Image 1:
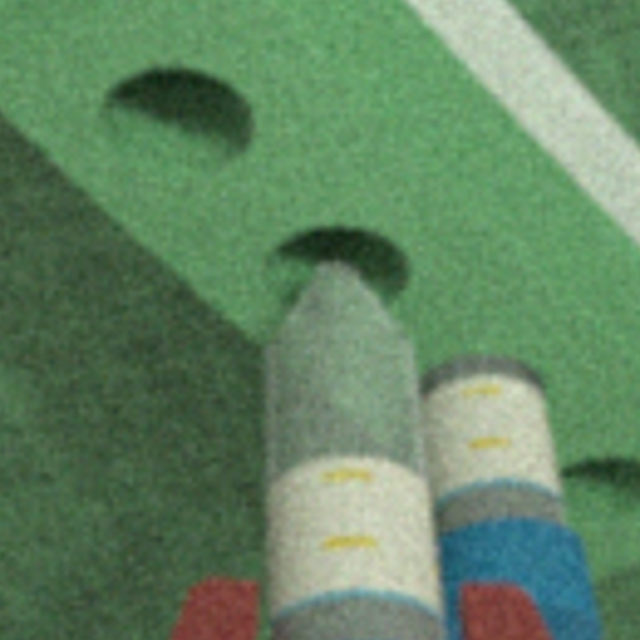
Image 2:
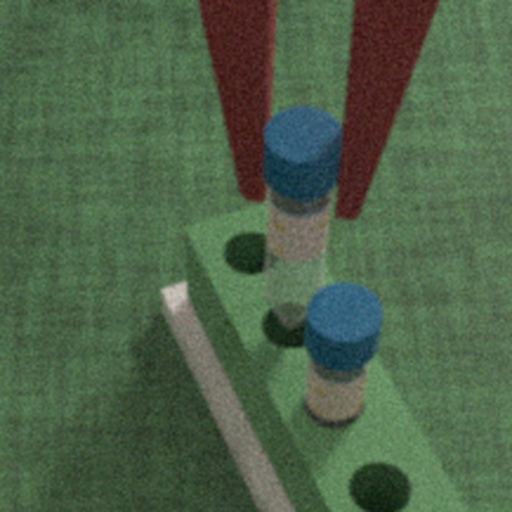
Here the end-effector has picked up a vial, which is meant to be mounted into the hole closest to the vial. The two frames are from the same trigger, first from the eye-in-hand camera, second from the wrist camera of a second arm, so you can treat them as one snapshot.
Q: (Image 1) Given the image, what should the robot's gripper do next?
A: It's lined up and straight, so push it straight in.
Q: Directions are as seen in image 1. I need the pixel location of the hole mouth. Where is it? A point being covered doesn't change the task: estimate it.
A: (337, 274)
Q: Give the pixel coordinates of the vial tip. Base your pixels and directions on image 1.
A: (335, 273)
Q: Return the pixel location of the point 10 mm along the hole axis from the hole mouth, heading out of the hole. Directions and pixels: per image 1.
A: (340, 343)
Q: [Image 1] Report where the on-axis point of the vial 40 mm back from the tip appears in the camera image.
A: (354, 587)
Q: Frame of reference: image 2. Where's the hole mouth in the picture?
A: (290, 325)
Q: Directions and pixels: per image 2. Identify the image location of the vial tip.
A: (290, 323)
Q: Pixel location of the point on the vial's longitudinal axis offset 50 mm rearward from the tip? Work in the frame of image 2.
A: (300, 175)
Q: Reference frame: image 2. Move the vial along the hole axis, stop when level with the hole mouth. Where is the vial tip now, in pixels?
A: (290, 324)
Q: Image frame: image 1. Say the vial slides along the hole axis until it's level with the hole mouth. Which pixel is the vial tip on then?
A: (335, 272)
